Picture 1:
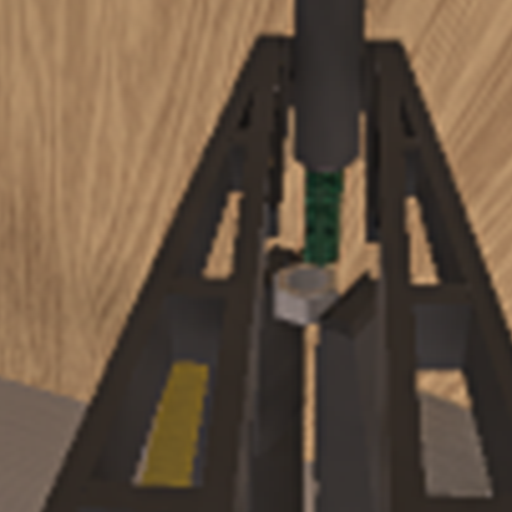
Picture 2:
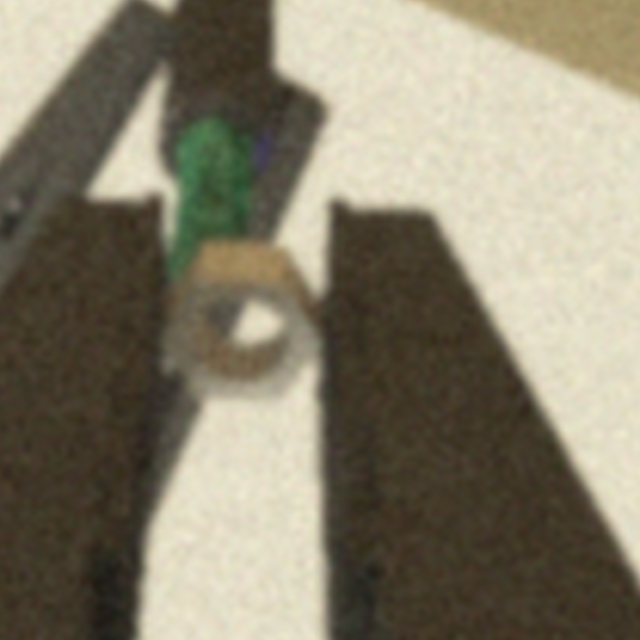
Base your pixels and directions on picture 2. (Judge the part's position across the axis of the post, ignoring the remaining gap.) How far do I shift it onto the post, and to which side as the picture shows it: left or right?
2.7 mm to the left

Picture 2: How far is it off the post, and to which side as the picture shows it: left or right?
2.7 mm to the right

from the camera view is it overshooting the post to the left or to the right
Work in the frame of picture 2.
to the right
